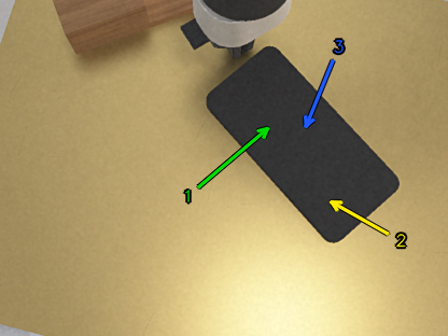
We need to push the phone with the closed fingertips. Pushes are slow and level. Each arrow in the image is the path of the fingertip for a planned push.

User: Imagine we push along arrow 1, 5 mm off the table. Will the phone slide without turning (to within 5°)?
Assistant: No
